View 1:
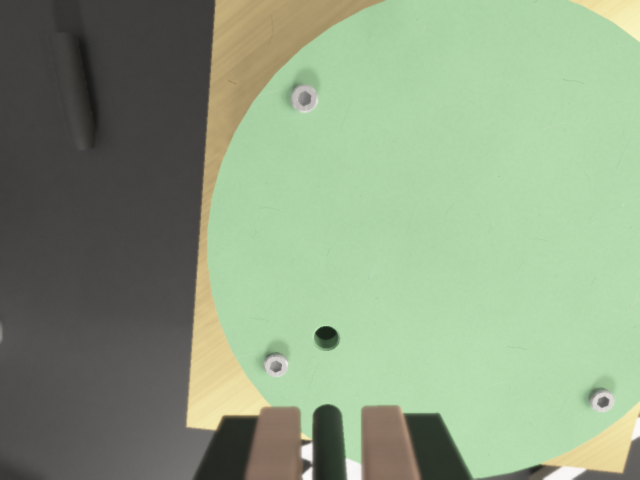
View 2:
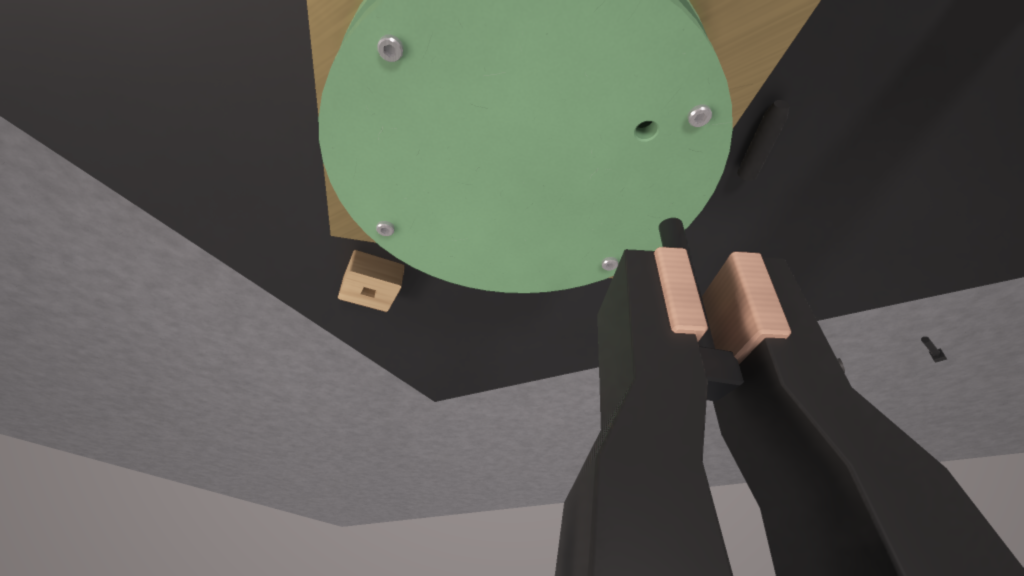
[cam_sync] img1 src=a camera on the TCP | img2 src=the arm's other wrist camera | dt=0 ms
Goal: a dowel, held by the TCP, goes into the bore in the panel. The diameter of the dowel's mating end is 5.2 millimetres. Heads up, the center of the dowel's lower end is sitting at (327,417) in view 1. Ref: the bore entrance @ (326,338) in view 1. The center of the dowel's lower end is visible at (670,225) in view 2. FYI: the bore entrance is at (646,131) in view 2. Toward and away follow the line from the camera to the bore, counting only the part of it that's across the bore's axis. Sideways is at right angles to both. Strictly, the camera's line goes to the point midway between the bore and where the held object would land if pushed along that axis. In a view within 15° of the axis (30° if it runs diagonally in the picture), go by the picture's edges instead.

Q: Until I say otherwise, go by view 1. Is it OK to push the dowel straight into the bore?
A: Yes. It's lined up and straight, so push it straight in.
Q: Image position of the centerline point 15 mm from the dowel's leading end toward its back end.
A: (329,473)
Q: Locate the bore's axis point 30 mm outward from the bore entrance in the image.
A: (327,406)
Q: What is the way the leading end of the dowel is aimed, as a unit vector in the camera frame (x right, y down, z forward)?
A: [-0.01, -0.23, 0.97]
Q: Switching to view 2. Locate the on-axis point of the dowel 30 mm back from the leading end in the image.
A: (698,345)
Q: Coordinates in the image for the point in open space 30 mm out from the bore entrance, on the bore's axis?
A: (667,212)
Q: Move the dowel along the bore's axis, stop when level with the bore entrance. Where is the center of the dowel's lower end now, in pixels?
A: (646,131)
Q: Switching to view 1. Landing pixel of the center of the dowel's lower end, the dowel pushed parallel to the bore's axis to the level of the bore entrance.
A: (326,337)
